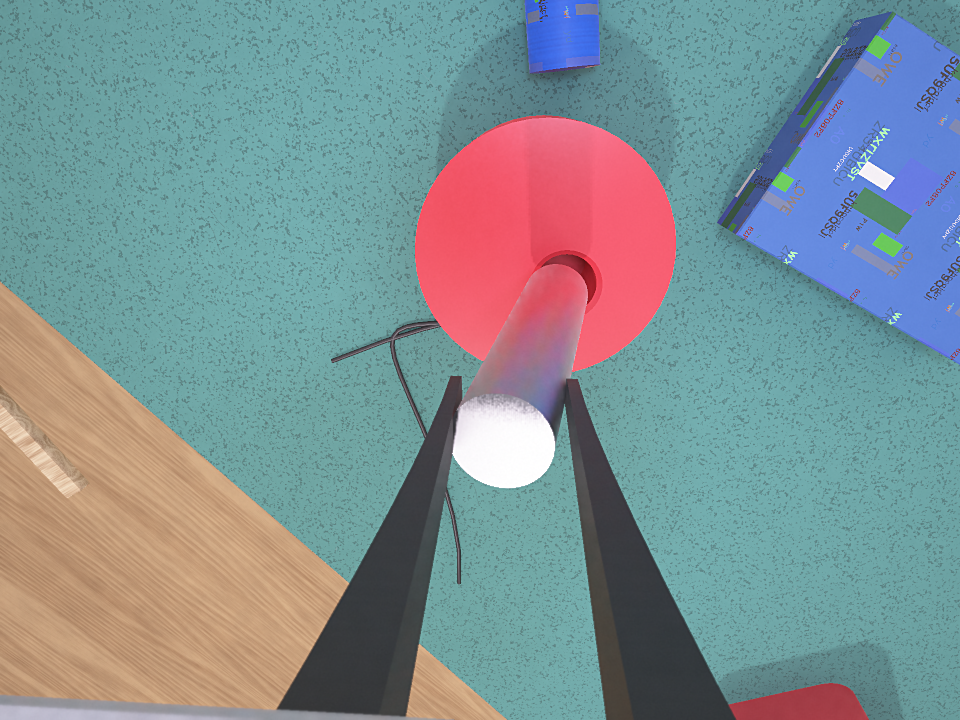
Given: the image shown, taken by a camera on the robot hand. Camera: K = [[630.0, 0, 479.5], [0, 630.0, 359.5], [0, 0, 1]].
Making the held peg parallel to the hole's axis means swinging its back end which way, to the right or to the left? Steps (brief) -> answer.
Leading end at (556, 294)
50 mm back along its center line: (536, 346)
If it were straight, that would be at (565, 345)
The difference has a component of 28.6 px to the left
At about 3.58 px/mm, that's 28.6 / 3.58 = 8.0 mm
Its back end leans asin(8.0 / 50) = 9° that way, so its leading end points to the right
Final answer: right
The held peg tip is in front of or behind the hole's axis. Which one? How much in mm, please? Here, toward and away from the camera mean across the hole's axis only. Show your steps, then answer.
Leading end at (556, 294), hole at (565, 285)
Gap along the axis ≈ 18.6 mm
Pushed straight in, it lands at (553, 281)
Its miss has a component of 7.5 px toward the viewer
Scale that way ≈ 2.54 px/mm
Offset = 7.5 / 2.54 = 3.0 mm
Final answer: 3.0 mm in front
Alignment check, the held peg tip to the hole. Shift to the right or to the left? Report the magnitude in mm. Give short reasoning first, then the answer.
Leading end at (556, 294), hole at (565, 285)
Gap along the axis ≈ 18.6 mm
Pushed straight in, it lands at (553, 281)
Its miss has a component of 11.1 px to the left
Scale that way ≈ 2.66 px/mm
Offset = 11.1 / 2.66 = 4.2 mm
Final answer: 4.2 mm right
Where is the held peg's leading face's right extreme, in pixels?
(587, 289)
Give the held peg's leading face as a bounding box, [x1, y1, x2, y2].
[525, 264, 587, 324]
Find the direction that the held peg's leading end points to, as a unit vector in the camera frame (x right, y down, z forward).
[0.22, -0.38, 0.90]
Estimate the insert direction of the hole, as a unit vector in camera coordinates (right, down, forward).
[0.06, -0.38, 0.92]
